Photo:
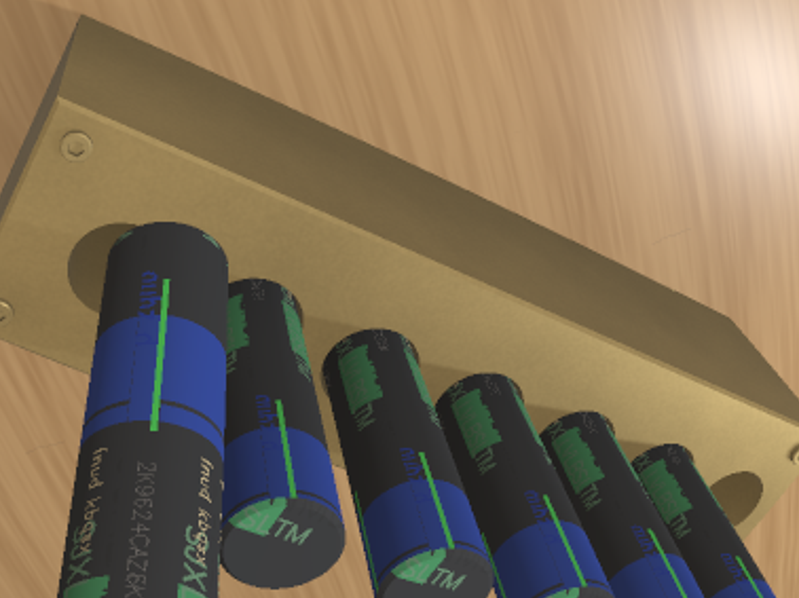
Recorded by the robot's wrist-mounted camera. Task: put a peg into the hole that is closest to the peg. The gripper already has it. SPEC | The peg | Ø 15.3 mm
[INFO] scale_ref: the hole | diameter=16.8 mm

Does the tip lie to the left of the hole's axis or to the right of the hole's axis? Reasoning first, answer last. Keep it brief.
Tip at [168, 263], hole at [121, 271]
Gap along the axis ≈ 23.6 mm
Pushed straight in, it lands at [167, 187]
Its miss has a component of 42.4 px to the right
Scale that way ≈ 6.65 px/mm
Offset = 42.4 / 6.65 = 6.4 mm
So: Right
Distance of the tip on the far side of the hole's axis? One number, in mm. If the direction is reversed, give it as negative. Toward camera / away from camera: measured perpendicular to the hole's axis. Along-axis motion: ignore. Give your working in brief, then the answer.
Tip at [168, 263], hole at [121, 271]
Gap along the axis ≈ 23.6 mm
Pushed straight in, it lands at [167, 187]
Its miss has a component of 86.0 px nearer to the camera
Scale that way ≈ 5.94 px/mm
Offset = 86.0 / 5.94 = 14.5 mm
So: -14.5
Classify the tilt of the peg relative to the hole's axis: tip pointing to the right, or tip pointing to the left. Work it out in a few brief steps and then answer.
Tip at [168, 263]
30 mm back along its center line: [151, 455]
If it were straight, that would be at [169, 403]
The difference has a component of 15.0 px to the left
At about 9.68 px/mm, that's 15.0 / 9.68 = 1.5 mm
Its back end leans asin(1.5 / 30) = 3° that way, so its tip points to the right
So: Right
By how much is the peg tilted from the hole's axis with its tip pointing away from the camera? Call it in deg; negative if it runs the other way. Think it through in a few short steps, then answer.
Tip at [168, 263]
30 mm back along its center line: [151, 455]
If it were straight, that would be at [169, 403]
The difference has a component of 59.7 px further from the camera
At about 7.57 px/mm, that's 59.7 / 7.57 = 7.9 mm
Its back end leans asin(7.9 / 30) = 15° that way, so its tip points nearer to the camera
So: -15
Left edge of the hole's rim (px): [67, 269]
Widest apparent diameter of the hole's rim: 109 px
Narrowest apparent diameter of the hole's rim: 95 px
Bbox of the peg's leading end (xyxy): [113, 222, 222, 301]
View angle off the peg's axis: 43°
